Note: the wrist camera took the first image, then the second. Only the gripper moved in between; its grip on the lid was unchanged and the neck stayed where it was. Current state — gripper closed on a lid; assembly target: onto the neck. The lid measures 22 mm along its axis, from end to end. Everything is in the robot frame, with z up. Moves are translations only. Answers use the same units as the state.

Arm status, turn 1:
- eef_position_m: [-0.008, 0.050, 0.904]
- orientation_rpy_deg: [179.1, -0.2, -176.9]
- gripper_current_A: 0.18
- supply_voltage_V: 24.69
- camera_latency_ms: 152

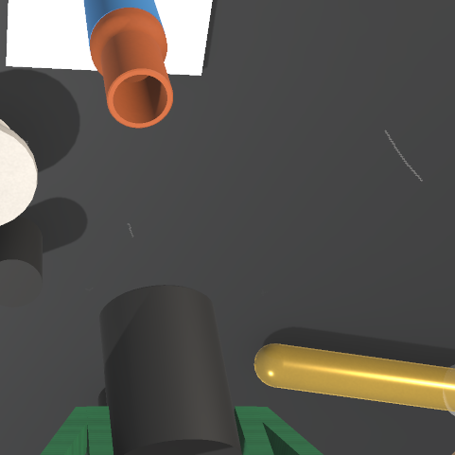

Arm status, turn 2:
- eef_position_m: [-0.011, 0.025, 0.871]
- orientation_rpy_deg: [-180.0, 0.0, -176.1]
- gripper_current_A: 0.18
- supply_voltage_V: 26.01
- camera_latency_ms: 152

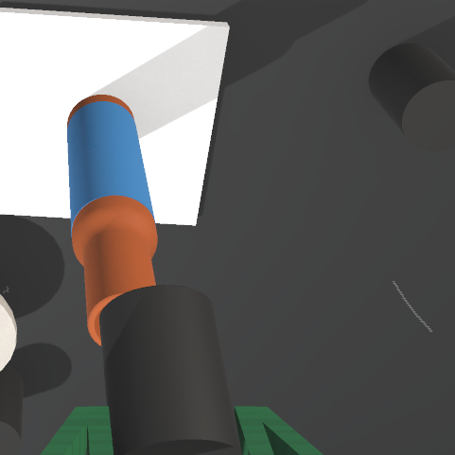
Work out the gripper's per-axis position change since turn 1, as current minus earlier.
[-0.003, -0.025, -0.033]
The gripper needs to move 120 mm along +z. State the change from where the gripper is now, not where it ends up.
[0.000, 0.000, 0.120]
